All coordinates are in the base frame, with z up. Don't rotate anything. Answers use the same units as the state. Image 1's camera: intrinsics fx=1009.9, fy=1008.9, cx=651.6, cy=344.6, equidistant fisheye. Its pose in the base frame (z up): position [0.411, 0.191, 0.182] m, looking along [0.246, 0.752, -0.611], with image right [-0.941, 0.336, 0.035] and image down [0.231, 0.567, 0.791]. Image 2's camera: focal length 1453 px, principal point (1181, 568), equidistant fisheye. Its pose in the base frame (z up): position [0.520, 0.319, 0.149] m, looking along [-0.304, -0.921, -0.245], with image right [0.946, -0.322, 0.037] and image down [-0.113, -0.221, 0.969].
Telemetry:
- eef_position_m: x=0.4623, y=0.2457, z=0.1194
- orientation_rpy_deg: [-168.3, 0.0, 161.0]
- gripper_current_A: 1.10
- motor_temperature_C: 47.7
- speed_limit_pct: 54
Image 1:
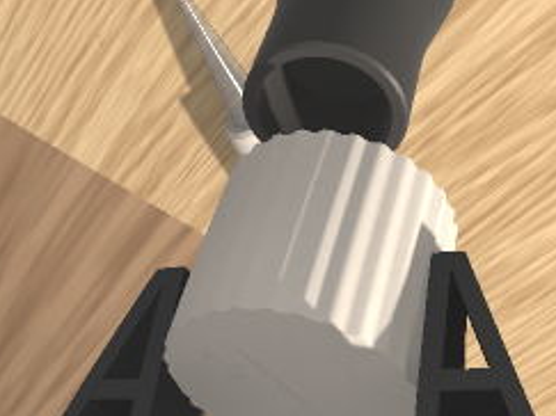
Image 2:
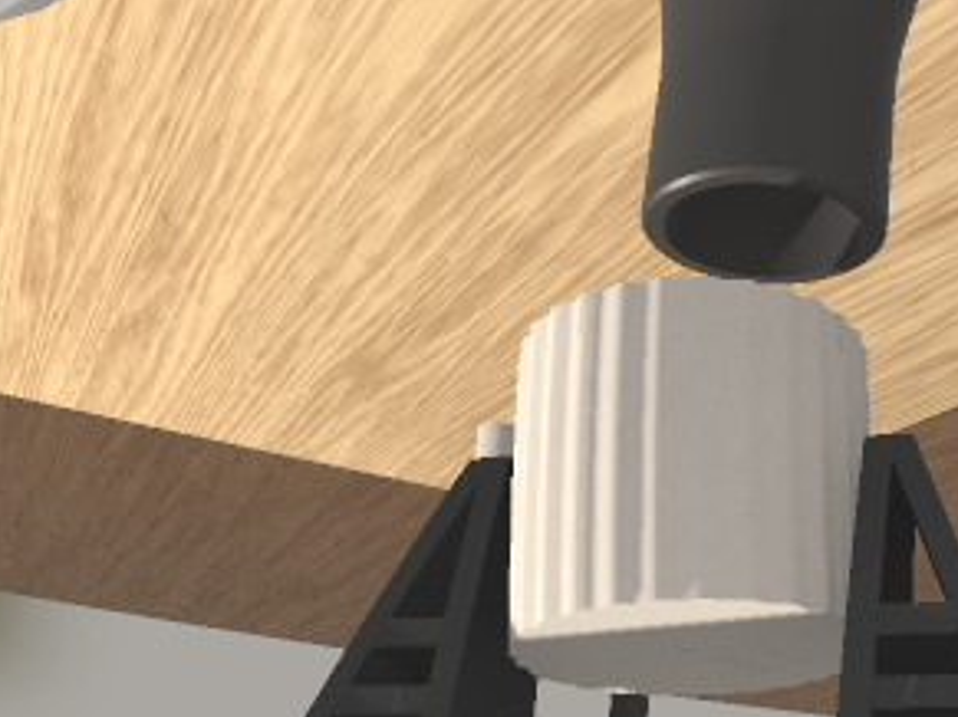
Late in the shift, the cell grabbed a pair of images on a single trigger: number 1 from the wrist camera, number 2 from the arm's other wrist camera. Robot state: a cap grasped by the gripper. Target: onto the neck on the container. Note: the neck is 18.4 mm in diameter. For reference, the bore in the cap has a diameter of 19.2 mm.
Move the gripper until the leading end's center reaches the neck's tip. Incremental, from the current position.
x=0.0016, y=-0.0049, z=-0.0117
